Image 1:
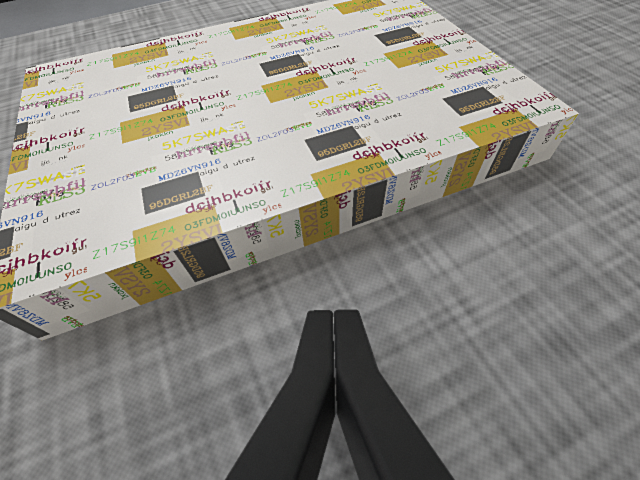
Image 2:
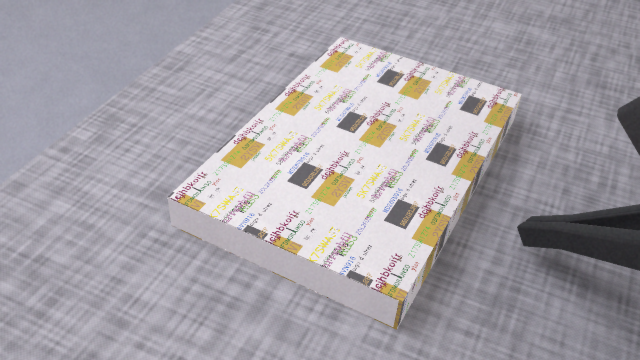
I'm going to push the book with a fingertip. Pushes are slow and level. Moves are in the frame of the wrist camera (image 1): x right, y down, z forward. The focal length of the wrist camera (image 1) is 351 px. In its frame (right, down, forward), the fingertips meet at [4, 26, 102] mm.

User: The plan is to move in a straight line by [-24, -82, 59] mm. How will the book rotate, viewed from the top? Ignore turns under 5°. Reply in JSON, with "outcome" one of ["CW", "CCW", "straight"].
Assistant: {"outcome": "straight"}

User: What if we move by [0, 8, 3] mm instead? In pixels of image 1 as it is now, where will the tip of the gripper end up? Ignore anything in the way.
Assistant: [333, 354]

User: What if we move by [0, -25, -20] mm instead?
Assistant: [337, 245]

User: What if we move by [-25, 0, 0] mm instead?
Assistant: [247, 330]
